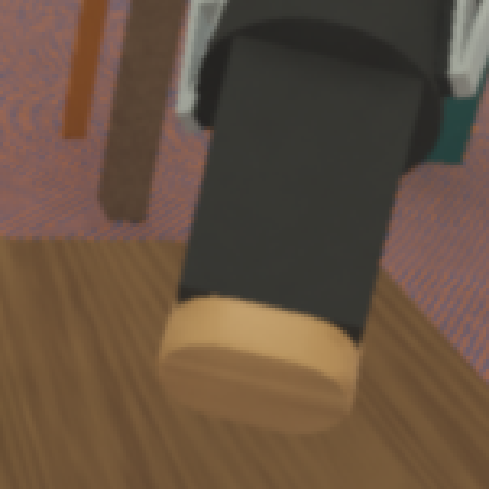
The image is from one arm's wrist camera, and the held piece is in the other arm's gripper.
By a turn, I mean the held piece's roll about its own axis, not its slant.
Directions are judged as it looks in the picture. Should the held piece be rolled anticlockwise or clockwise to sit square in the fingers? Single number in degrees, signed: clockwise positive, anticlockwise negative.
-28.6
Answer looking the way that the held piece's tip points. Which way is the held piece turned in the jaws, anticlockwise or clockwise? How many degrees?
28.6° anticlockwise
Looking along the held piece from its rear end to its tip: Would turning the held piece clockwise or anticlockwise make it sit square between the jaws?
clockwise
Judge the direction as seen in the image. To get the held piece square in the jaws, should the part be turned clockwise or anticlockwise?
anticlockwise
